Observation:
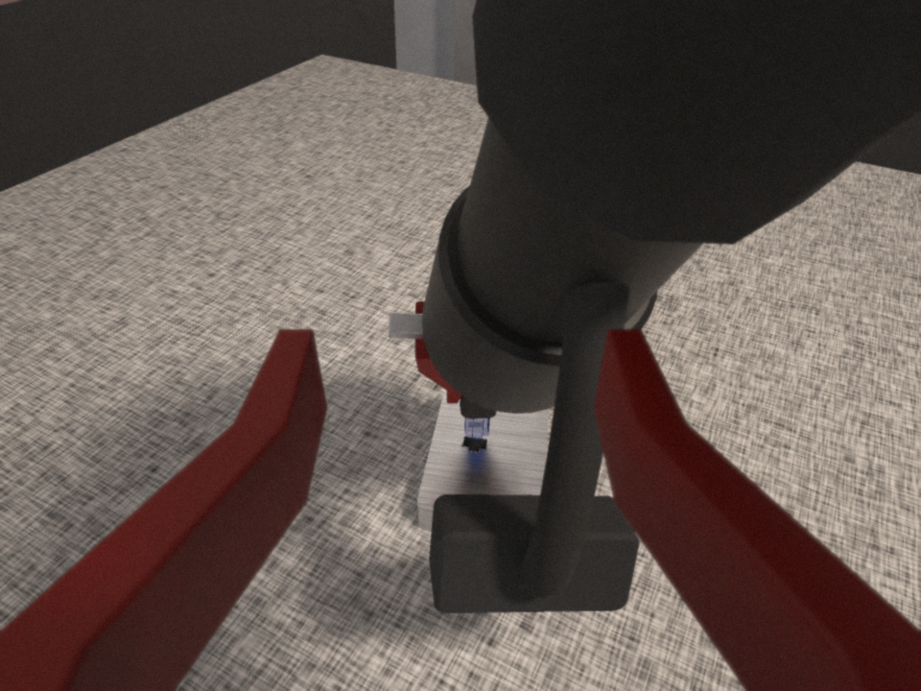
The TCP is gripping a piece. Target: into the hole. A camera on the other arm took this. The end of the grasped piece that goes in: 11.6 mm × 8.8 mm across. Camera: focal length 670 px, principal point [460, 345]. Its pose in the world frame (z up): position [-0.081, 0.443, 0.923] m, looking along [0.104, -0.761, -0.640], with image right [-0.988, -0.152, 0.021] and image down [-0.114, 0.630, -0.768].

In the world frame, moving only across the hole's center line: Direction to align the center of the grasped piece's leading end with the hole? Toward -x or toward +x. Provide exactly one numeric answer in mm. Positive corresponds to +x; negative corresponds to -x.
0
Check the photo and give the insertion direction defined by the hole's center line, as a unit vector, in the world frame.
[0.00, 0.00, -1.00]
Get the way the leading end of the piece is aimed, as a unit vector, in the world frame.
[0.00, 0.07, -1.00]
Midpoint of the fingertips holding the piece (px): [477, 386]
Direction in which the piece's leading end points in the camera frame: [-0.03, 0.81, 0.58]
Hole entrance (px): [475, 442]
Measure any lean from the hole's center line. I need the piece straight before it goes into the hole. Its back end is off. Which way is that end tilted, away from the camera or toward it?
Away from the camera.
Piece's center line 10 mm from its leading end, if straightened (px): [477, 418]
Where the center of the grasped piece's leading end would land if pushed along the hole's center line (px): [476, 438]
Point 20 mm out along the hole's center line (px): [476, 414]
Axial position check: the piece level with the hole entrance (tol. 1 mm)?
No
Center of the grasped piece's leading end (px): [476, 432]
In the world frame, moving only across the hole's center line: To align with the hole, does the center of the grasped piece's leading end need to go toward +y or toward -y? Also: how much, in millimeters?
3 mm +y
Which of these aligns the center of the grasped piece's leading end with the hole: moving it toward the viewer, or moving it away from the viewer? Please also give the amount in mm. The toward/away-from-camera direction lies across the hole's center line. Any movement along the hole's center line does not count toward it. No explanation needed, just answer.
3 mm toward
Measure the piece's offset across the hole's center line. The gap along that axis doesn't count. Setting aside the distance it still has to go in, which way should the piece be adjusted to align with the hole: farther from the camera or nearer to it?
Nearer
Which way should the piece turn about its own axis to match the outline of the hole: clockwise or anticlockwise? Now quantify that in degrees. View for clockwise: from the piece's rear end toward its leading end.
13° clockwise
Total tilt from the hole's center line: 4°
